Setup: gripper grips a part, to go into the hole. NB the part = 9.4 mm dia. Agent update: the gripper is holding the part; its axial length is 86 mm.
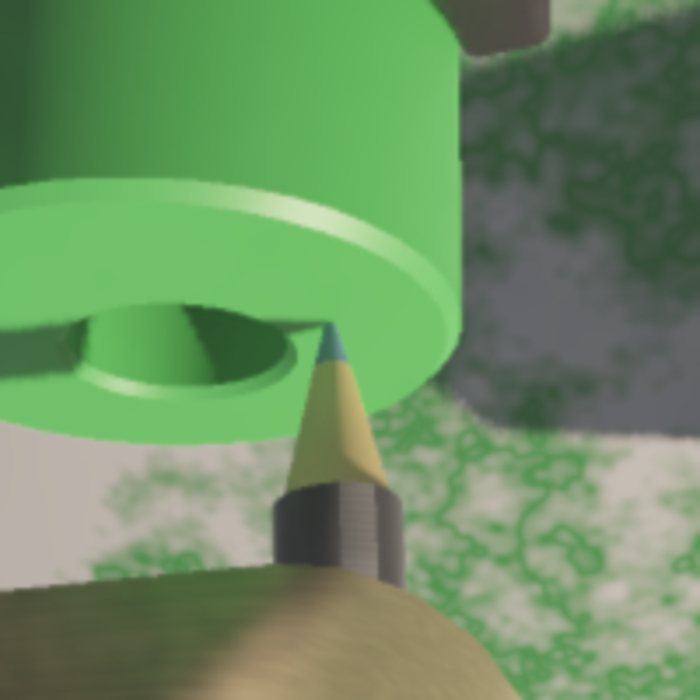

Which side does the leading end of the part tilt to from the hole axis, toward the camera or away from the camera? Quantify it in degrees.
away, 6 degrees

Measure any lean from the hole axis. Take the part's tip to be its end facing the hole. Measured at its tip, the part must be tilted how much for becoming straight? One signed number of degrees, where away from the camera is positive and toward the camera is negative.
-6°

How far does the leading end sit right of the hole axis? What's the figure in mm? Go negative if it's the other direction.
11.6

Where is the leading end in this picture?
[329, 325]

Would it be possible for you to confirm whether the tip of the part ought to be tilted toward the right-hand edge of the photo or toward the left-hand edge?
It ought to be tilted toward the right-hand edge.

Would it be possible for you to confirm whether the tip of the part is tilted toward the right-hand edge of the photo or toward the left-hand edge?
It is tilted toward the left-hand edge.

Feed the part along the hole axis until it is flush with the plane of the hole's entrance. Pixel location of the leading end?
[330, 323]

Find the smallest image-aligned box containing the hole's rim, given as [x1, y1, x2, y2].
[68, 308, 286, 396]

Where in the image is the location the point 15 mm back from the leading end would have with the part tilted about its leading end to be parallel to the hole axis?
[327, 519]

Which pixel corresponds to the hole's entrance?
[177, 355]

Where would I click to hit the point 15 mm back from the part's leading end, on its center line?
[336, 512]

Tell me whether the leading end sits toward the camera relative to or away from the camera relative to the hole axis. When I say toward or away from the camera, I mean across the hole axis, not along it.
toward

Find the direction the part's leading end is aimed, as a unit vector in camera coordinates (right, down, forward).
[-0.01, -0.95, 0.30]

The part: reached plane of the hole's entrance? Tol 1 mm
yes
